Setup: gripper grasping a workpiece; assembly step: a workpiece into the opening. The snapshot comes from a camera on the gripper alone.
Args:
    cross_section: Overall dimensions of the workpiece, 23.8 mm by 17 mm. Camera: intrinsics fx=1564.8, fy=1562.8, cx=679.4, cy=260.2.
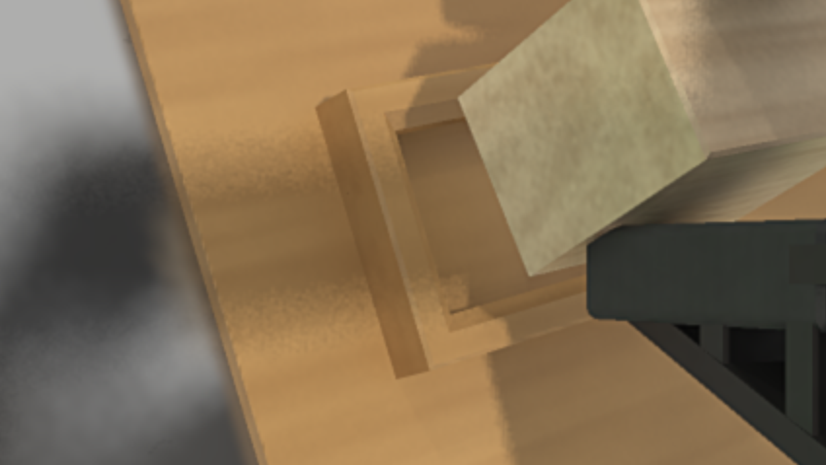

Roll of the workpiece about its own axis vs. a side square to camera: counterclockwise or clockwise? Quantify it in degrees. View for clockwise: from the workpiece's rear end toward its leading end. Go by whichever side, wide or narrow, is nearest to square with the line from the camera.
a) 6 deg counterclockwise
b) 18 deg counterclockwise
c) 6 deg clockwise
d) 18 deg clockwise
d
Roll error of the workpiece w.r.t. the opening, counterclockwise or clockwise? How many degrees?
clockwise, 1 deg
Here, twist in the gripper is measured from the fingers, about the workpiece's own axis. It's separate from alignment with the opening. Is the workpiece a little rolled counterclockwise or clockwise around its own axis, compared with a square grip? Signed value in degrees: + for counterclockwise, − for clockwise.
+11
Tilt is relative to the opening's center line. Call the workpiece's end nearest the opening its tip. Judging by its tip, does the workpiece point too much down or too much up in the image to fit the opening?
down
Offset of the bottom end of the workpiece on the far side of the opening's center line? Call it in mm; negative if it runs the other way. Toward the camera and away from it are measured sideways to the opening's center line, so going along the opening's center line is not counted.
-3
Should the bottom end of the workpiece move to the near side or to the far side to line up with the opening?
far side
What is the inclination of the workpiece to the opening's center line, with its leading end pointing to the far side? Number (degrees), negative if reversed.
-6
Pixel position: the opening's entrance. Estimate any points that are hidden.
(536, 193)
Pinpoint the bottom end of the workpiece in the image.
(592, 169)
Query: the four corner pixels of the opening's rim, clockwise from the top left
(403, 126), (607, 86), (656, 253), (458, 312)
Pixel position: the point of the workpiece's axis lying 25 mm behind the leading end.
(769, 42)
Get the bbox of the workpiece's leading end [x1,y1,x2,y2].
[455, 73, 716, 278]
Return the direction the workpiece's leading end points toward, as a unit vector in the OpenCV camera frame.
[-0.61, 0.36, 0.71]
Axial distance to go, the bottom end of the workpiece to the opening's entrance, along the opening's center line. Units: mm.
14 mm
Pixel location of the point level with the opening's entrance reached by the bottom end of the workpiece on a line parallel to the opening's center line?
(511, 200)
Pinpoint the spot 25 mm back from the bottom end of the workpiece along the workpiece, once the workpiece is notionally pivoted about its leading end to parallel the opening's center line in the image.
(772, 99)
